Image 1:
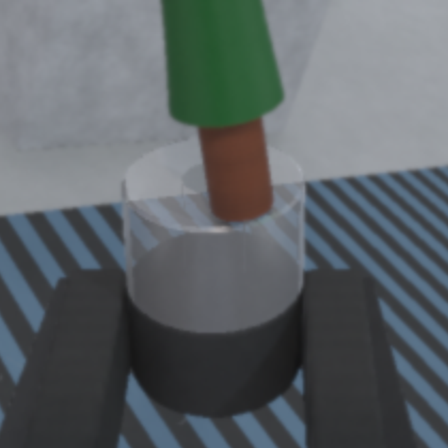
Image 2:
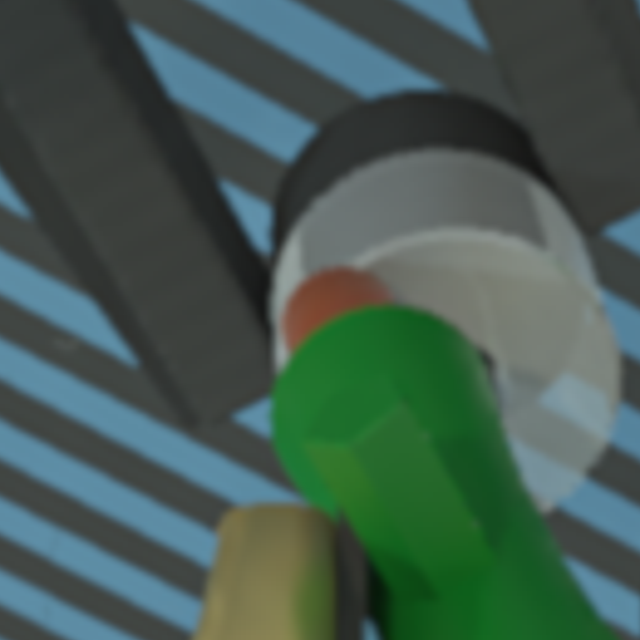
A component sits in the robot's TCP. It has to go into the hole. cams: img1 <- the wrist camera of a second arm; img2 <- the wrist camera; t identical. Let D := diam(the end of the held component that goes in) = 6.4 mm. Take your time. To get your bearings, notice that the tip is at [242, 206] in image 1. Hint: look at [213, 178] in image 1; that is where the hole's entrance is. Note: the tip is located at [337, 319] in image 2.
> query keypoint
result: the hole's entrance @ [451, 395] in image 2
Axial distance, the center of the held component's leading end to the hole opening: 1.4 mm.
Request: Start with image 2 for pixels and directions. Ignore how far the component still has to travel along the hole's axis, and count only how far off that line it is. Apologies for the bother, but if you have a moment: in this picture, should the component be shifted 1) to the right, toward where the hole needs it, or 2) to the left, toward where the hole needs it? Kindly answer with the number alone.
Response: 1
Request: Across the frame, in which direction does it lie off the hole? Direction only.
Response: left
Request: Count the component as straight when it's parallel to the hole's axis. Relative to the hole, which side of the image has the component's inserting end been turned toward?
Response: Left
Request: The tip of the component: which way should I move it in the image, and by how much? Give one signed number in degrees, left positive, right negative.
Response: -8°
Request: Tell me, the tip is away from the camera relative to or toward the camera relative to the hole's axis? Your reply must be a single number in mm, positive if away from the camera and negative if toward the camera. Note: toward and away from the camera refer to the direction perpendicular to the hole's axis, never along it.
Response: -6
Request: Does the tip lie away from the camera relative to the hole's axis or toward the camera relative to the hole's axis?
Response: Toward
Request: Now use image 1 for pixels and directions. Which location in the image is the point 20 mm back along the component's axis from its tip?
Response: [213, 17]
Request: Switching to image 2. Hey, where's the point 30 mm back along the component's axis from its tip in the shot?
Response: [467, 593]
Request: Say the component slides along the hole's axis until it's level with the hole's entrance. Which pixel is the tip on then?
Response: [336, 308]
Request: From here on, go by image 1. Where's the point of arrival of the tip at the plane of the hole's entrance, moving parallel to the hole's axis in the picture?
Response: [242, 218]
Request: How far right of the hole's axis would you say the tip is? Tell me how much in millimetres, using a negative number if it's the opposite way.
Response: 3
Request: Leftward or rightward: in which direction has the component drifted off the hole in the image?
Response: Rightward
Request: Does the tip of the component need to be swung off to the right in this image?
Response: No.
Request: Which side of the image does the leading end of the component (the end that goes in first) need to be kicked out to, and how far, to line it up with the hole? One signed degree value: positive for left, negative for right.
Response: 7°
